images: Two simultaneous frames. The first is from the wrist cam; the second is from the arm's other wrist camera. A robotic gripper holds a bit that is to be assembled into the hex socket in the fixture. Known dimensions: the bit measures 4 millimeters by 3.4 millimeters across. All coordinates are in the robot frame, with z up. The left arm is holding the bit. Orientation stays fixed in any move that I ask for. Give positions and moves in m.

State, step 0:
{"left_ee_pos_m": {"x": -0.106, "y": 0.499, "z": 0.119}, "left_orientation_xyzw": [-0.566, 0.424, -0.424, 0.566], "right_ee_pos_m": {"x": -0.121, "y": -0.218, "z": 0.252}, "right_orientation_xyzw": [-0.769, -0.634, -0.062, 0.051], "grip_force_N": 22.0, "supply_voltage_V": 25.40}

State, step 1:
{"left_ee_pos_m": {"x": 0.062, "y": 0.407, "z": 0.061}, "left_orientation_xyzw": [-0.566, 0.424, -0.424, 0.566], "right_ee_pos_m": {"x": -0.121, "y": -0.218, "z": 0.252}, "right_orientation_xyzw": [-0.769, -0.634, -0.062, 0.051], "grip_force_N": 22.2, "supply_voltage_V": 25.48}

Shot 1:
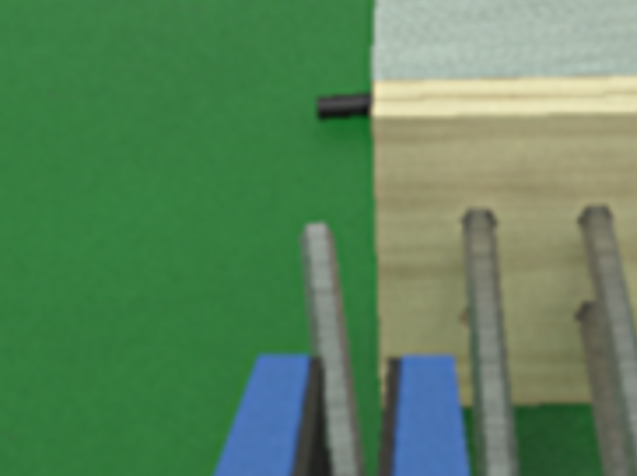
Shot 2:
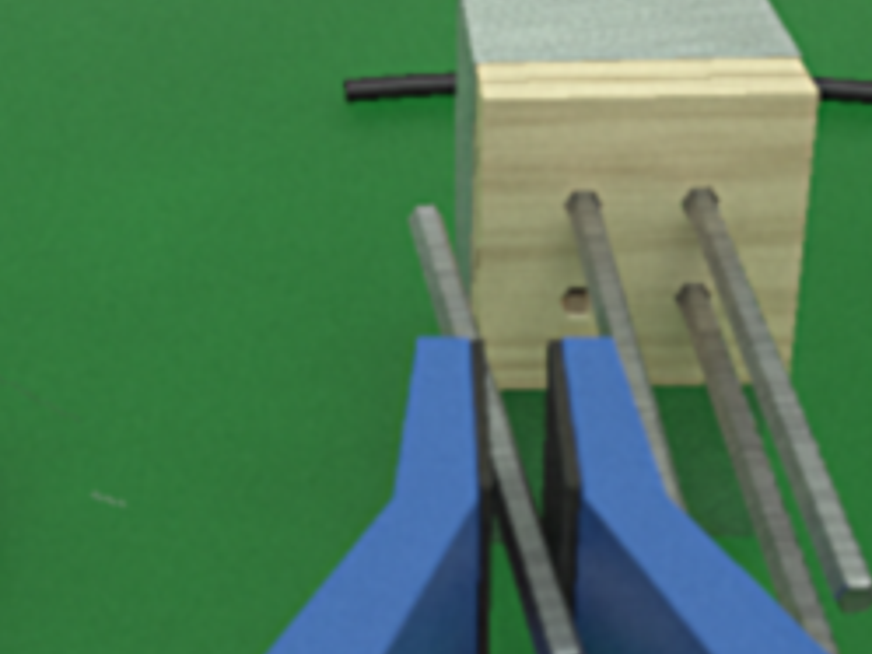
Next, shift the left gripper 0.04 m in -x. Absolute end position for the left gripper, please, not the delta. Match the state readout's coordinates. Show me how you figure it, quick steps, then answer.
Now at {"x": 0.062, "y": 0.407, "z": 0.061}
Move by {"x": -0.040, "y": 0.000, "z": 0.000}
x: 0.062 - 0.040 = 0.022
y: 0.407 + 0.000 = 0.407
z: 0.061 + 0.000 = 0.061
Answer: {"x": 0.022, "y": 0.407, "z": 0.061}
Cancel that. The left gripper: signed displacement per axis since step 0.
{"x": 0.168, "y": -0.092, "z": -0.058}
